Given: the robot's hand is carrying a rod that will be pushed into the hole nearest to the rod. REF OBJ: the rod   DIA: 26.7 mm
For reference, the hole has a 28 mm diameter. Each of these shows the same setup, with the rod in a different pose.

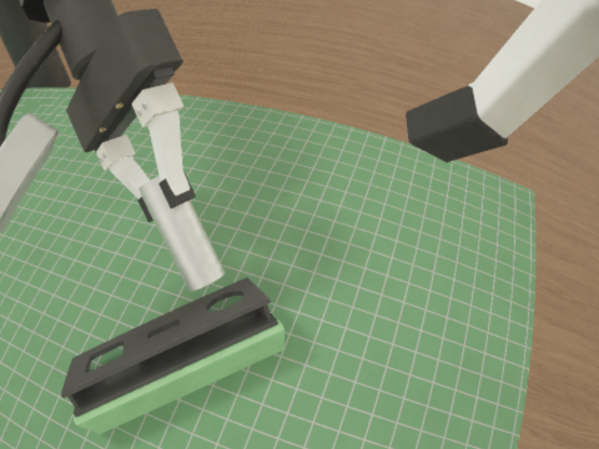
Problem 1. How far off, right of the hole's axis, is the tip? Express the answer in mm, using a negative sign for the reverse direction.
-5.8
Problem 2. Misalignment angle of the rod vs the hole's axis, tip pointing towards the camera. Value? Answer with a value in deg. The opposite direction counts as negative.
+7.1
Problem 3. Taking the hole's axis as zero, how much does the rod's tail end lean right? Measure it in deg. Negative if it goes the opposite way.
-4.2
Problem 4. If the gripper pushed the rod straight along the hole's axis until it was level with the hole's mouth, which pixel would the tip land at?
[217, 305]

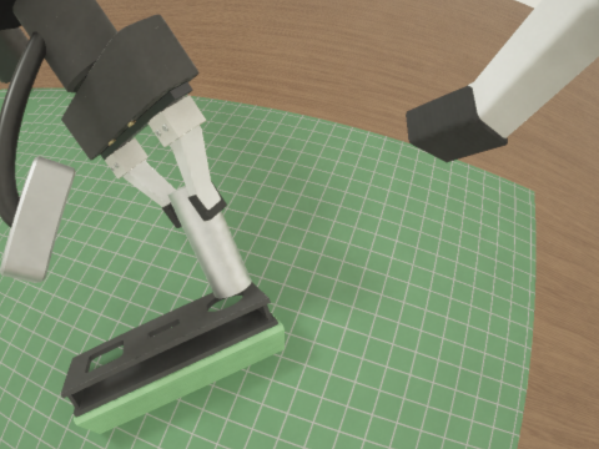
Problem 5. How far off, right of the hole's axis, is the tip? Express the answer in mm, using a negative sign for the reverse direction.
+8.7
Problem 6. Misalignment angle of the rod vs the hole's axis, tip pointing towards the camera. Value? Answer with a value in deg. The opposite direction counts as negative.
-0.5
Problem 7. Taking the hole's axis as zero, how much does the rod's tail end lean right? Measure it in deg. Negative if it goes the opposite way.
-2.9
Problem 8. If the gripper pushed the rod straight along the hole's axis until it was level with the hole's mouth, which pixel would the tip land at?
[236, 297]

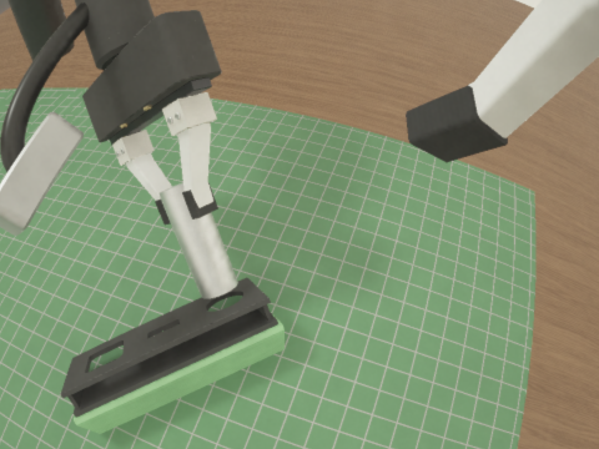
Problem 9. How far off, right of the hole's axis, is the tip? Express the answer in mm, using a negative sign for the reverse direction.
0.0
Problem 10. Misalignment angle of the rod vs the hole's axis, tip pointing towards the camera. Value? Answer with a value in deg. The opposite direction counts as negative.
0.0
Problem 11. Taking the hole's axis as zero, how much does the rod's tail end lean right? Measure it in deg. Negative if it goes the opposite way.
0.0
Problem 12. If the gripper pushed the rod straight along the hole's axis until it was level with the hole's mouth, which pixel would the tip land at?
[224, 300]
